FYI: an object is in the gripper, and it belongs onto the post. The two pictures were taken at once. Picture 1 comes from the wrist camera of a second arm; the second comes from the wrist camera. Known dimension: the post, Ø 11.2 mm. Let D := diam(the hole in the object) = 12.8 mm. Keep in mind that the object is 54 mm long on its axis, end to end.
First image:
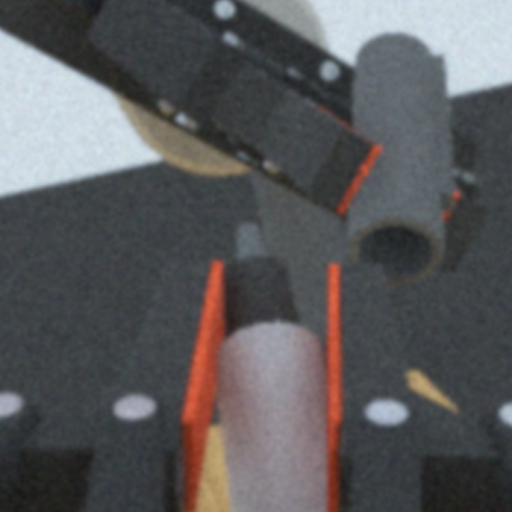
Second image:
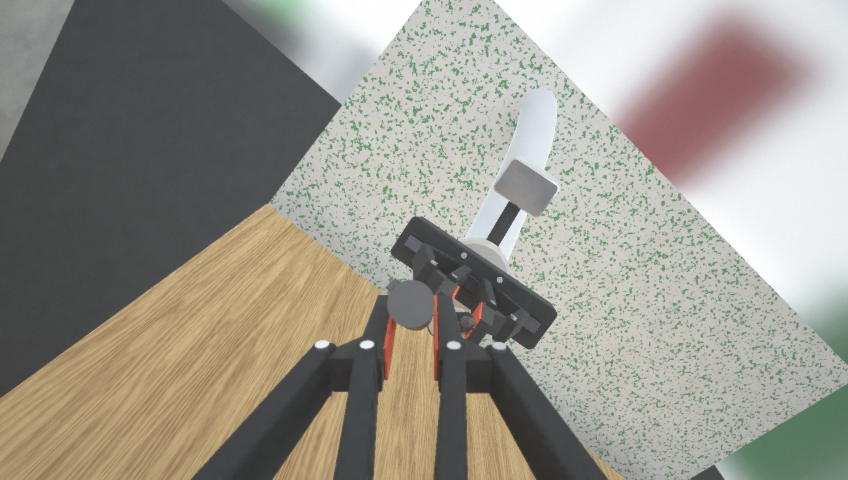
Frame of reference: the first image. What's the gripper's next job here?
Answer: Tilt the object's rear end 10.6° left and 10.1° to the near side, pivoting on its leading end. Move the object 23 mm left and 17 mm to the near side. Then push it straight on.
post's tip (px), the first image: (247, 229)
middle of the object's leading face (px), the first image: (395, 252)
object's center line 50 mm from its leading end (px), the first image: (394, 75)
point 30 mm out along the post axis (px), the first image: (226, 94)
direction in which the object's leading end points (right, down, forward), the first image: [-0.05, 0.60, -0.80]
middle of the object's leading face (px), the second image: (415, 313)
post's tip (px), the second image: (471, 321)
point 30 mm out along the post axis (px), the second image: (497, 318)
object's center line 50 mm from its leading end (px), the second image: (411, 304)
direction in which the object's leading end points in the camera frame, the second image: [0.01, 0.23, 0.97]
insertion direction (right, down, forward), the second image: [-0.24, 0.22, 0.94]
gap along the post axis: 2 mm
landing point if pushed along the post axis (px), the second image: (414, 313)
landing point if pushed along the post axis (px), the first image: (398, 262)
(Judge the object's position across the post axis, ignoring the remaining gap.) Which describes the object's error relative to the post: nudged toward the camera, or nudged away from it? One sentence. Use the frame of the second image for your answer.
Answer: It's nudged toward the camera.
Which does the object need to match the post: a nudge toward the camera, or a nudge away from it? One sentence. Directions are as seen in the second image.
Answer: It needs a nudge away from the camera.
